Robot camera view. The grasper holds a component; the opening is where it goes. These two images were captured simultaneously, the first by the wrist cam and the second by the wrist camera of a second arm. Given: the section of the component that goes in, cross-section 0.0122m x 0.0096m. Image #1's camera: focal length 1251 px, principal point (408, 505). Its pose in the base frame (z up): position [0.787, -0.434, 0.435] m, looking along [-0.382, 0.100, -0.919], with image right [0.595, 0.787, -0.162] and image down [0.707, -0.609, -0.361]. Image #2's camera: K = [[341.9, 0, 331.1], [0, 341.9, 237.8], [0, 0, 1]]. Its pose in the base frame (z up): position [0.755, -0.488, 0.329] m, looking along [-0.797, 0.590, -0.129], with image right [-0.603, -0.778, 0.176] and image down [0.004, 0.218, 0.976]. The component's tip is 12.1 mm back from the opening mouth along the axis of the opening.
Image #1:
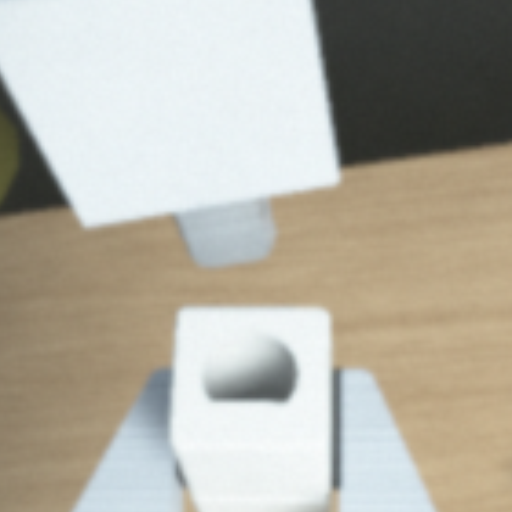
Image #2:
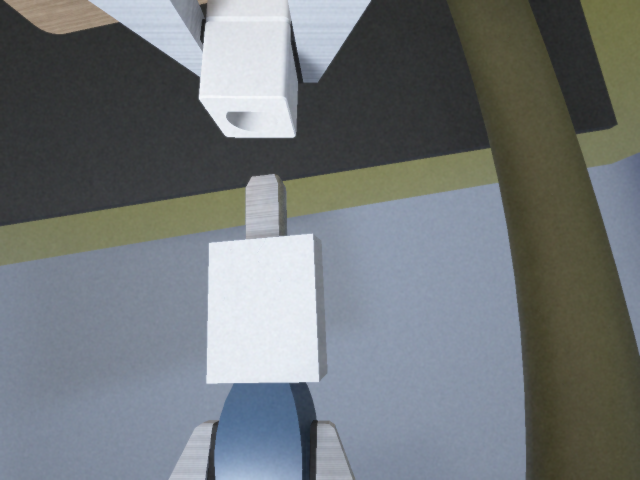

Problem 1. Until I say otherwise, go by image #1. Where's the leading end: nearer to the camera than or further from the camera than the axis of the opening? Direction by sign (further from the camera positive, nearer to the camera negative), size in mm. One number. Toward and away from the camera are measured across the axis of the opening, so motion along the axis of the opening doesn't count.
13.4
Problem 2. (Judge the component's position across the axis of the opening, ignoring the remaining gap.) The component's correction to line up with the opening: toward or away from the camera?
Toward
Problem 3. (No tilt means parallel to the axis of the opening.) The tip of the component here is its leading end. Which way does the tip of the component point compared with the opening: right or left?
Right
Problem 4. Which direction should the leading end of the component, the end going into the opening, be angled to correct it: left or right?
left
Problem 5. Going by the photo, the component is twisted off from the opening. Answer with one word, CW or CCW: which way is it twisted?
CCW
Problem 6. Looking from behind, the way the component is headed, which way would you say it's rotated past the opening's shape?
Counterclockwise.
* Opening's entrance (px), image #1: (250, 375)
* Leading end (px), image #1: (234, 247)
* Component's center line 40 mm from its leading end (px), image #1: (171, 58)
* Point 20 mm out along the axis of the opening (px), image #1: (236, 307)
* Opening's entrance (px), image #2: (252, 120)
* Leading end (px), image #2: (265, 178)
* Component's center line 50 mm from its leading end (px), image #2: (268, 346)
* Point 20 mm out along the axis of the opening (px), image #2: (248, 189)
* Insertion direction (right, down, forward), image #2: [0.02, -0.99, 0.16]
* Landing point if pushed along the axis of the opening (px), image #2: (267, 141)
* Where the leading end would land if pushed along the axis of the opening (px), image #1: (242, 291)
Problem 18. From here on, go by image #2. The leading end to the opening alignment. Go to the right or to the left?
Left
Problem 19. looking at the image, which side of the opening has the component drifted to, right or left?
right
